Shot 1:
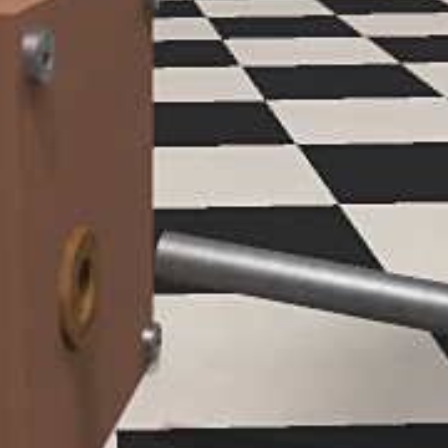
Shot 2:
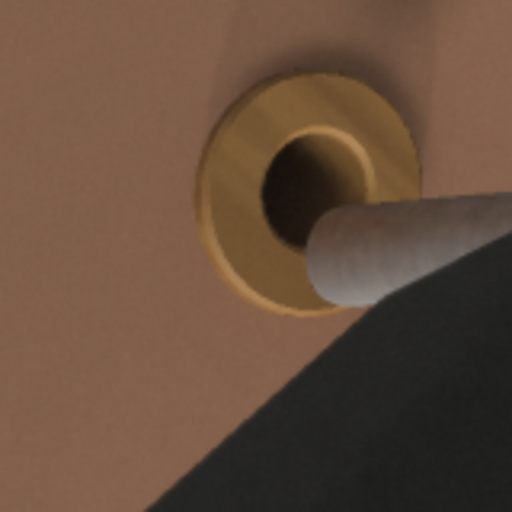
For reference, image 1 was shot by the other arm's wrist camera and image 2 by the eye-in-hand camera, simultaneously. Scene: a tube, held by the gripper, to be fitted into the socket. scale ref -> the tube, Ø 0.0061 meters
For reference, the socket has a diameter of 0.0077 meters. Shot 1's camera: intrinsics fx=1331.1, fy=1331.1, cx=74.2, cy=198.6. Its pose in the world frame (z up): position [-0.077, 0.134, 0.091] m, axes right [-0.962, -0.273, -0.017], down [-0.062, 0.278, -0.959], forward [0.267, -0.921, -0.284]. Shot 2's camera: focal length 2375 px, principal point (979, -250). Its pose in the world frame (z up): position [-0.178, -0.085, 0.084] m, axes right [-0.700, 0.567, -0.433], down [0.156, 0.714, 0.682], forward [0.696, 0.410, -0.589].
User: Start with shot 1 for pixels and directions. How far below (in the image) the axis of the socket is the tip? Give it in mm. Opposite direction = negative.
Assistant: -5
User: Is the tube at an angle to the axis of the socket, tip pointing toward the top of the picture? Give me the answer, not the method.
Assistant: yes
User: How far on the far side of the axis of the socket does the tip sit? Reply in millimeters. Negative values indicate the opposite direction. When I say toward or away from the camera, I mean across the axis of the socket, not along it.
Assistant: -2
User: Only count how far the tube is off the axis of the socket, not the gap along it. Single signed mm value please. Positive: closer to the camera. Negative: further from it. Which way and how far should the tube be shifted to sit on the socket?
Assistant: -2
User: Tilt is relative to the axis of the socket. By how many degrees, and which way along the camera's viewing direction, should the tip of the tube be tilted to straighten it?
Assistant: 1.9° toward the camera
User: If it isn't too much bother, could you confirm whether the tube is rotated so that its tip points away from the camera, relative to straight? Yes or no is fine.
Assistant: Yes
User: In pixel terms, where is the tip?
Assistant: (161, 254)
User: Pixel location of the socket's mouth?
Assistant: (85, 289)
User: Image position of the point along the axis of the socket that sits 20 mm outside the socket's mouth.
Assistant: (236, 301)
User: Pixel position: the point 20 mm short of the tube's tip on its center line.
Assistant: (316, 284)
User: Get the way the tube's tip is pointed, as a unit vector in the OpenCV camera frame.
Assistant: [-0.94, -0.17, 0.30]
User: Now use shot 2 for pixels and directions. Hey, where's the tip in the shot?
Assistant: (347, 255)
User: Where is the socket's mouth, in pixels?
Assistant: (318, 191)
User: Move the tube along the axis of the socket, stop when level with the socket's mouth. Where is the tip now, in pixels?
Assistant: (266, 256)
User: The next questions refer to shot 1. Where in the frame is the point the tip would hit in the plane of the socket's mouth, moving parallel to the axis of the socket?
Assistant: (85, 248)
